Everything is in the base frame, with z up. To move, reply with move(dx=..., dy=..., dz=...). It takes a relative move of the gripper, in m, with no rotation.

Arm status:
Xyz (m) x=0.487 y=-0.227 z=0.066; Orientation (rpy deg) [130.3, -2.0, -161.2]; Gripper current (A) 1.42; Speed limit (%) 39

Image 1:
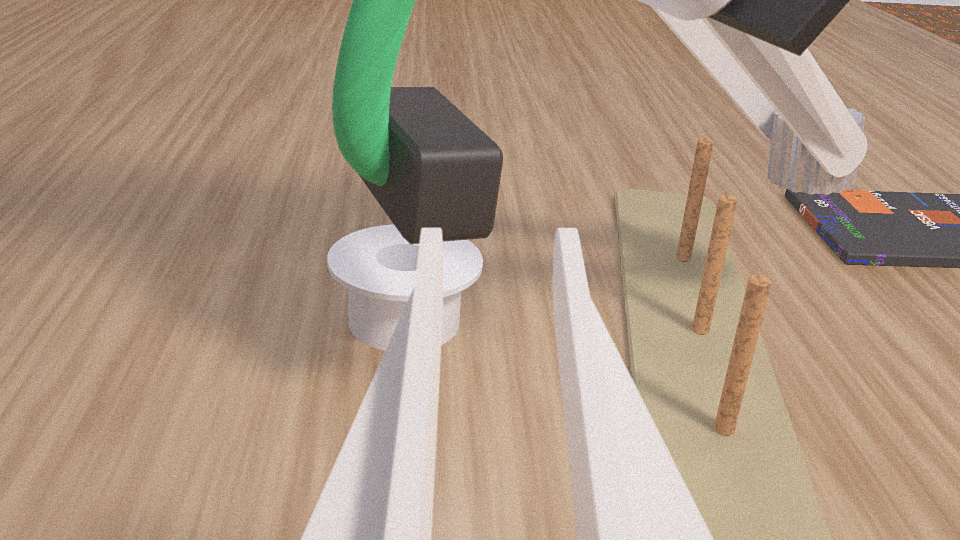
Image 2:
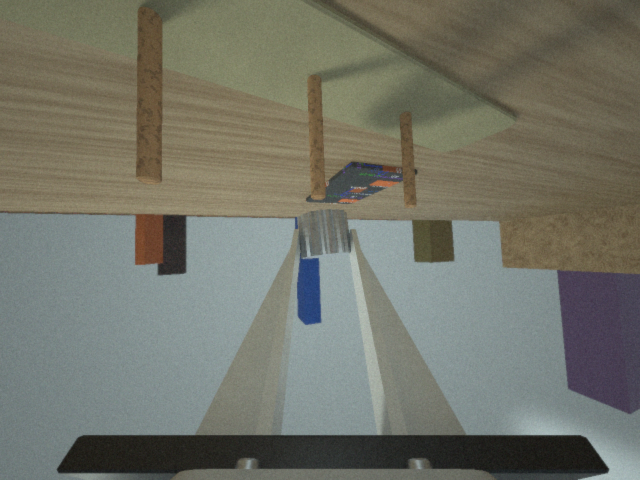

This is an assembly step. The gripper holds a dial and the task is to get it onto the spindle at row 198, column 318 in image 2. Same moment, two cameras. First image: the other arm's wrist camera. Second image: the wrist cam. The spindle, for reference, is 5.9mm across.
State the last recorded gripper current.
1.42 A
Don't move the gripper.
move(dx=0.000, dy=0.000, dz=0.000)
